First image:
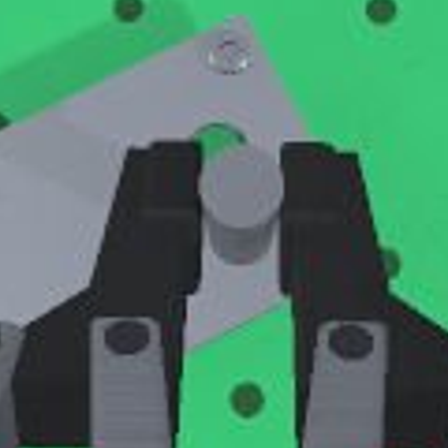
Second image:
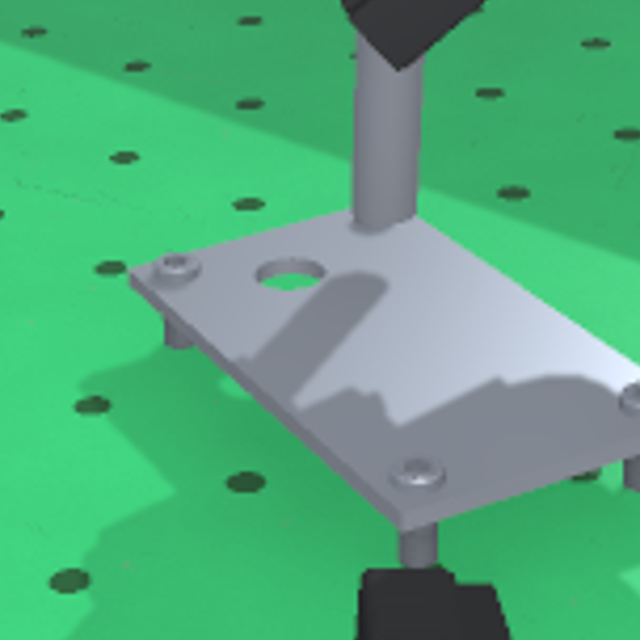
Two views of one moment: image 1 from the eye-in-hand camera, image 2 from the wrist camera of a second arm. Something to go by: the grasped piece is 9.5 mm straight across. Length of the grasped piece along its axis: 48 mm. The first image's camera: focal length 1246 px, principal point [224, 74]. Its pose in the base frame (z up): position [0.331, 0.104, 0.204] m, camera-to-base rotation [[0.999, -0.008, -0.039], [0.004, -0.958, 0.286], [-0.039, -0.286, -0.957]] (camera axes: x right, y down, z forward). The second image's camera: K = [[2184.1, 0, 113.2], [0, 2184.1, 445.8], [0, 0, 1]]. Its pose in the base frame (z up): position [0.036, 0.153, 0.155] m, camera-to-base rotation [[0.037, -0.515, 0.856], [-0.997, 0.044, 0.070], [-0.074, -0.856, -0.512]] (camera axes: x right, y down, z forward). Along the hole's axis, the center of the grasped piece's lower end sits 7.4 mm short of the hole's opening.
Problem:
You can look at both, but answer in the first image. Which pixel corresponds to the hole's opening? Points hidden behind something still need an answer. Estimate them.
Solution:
[217, 154]
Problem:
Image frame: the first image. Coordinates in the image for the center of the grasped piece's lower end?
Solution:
[240, 233]
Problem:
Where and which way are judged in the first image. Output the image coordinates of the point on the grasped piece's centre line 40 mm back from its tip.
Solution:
[241, 195]
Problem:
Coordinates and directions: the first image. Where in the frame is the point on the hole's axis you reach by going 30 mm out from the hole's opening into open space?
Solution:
[207, 104]
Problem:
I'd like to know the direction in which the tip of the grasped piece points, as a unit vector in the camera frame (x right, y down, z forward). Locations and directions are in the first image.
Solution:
[0.01, 0.24, 0.97]
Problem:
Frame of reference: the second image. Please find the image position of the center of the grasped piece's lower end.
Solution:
[383, 211]
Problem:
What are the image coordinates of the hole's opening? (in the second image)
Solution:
[290, 273]
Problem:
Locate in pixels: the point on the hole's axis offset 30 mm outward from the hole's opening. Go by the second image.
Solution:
[283, 79]
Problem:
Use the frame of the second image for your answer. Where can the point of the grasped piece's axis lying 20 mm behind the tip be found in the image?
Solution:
[389, 79]
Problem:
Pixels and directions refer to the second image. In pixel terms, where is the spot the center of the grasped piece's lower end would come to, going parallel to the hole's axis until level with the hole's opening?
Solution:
[384, 257]
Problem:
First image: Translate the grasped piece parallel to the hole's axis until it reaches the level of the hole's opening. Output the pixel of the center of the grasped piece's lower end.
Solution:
[242, 241]
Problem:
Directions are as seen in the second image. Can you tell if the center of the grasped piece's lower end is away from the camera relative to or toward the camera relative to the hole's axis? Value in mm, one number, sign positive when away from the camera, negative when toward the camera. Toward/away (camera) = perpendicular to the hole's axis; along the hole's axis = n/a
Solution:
4.5
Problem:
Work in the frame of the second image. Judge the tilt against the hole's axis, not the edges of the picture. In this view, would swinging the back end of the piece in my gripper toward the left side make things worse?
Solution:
No
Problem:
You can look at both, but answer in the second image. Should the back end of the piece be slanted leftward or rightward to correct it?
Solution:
It should be slanted leftward.
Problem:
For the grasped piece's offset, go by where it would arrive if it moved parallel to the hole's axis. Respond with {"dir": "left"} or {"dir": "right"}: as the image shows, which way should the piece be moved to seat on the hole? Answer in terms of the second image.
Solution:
{"dir": "left"}
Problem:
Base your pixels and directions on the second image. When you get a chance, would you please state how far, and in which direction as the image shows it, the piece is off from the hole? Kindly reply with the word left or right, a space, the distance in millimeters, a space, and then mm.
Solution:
right 13.8 mm
